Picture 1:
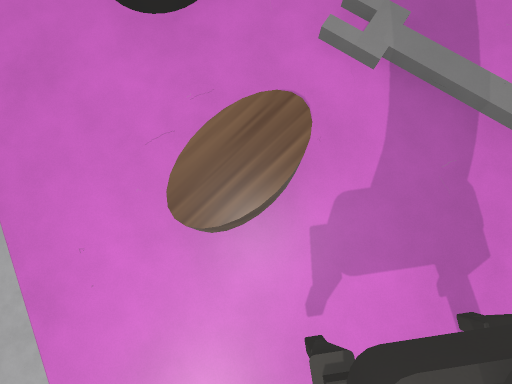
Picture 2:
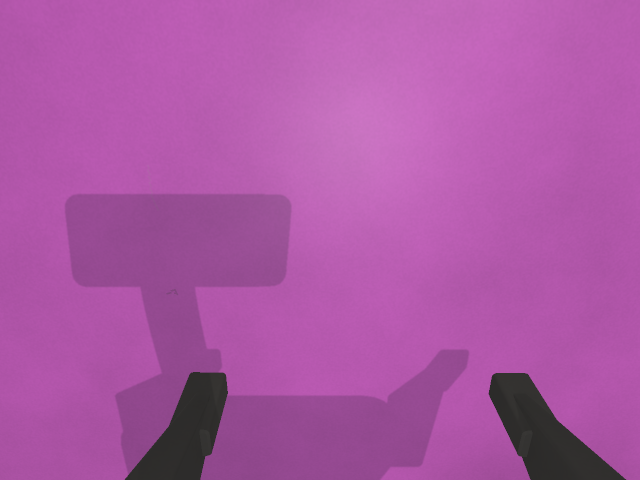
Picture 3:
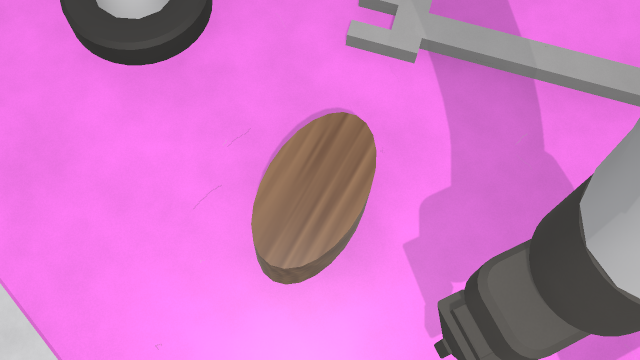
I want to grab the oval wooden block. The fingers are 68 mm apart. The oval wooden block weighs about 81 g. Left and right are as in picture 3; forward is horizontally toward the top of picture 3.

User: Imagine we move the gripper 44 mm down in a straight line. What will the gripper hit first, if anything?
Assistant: The table
